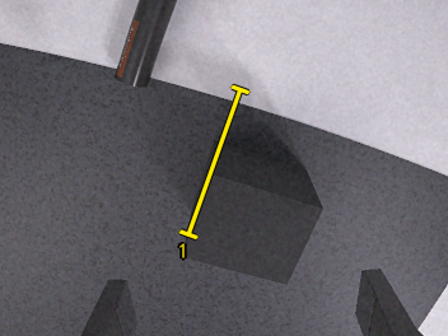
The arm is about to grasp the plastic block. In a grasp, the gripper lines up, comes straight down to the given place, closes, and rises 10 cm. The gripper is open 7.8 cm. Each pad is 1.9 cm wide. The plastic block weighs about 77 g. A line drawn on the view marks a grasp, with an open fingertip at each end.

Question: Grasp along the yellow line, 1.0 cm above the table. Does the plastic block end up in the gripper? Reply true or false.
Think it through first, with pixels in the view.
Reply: Open fingertips: [188, 234] and [240, 89]
Way in: clear.
The fingers overlap it by 3.4 cm from their tips.
Width at the pads: 4.1 cm
Once gripped, the pads press on it head-on.
Weight: about 77 g
Center of mass: [249, 210], 2.1 cm horizontally from the middle of where it's gripped
The pads can hold that.
Answer: true
